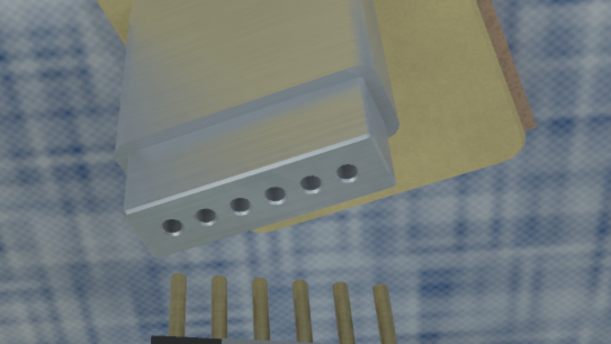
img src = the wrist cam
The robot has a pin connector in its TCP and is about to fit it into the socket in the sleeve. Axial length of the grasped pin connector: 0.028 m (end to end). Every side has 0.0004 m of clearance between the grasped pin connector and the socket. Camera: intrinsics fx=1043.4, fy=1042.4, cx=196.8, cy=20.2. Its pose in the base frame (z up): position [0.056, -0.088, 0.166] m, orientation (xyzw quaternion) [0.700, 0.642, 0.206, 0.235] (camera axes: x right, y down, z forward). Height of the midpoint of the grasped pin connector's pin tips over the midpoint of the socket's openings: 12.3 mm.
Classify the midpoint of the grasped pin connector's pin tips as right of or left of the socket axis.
Right
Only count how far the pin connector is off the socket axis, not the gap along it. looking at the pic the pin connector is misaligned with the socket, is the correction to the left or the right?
to the left
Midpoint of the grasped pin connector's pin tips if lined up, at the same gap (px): (261, 273)
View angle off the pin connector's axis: 51 degrees
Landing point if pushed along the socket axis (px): (275, 211)
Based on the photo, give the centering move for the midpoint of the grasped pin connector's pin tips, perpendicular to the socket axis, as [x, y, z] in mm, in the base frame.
[-2.1, -2.2, 0.0]
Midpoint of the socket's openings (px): (257, 201)
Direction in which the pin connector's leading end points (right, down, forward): [0.01, -0.59, 0.80]
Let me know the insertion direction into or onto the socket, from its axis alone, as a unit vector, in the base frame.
[0.00, 0.00, -1.00]
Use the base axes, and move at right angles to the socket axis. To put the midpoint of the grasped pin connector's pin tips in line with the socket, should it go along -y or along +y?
-y
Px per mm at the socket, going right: 7.5
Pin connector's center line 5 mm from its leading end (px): (281, 316)
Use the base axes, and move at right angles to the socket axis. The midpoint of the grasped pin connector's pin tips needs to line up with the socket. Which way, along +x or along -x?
-x
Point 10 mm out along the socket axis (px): (260, 259)
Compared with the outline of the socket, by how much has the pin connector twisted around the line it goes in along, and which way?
Clockwise, 28°.
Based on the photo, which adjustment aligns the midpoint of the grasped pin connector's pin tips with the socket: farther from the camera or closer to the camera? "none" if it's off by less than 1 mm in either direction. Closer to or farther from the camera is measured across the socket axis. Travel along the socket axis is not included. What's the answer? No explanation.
Closer
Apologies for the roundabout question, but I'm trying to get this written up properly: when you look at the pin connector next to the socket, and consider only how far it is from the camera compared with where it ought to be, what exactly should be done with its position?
Move it closer to the camera
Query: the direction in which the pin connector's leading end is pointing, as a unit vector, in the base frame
[0.00, 0.00, -1.00]
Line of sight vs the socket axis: 46 degrees
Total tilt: 0 degrees
